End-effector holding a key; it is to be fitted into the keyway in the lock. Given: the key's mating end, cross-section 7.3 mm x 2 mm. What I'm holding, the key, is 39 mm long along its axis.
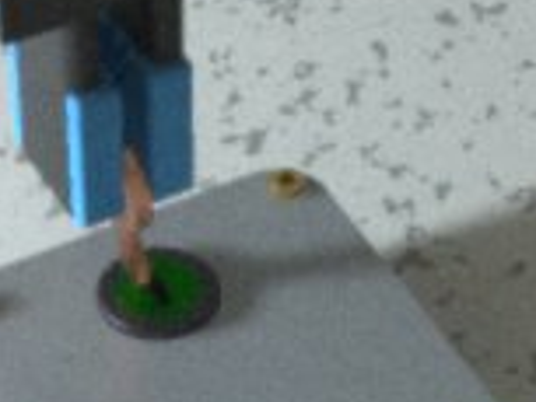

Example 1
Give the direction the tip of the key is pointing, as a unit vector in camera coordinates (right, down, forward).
[-0.04, 0.63, 0.78]
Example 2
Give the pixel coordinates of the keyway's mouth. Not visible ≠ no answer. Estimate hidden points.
(158, 289)
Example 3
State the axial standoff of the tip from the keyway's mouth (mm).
0.3 mm
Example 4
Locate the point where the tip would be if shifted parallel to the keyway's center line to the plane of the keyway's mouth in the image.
(141, 288)
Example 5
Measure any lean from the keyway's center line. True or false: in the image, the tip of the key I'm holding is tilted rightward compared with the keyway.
True
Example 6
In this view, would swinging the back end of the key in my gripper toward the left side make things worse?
Yes
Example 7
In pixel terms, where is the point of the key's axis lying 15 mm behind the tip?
(127, 227)
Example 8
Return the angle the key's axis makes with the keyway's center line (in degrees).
8 deg
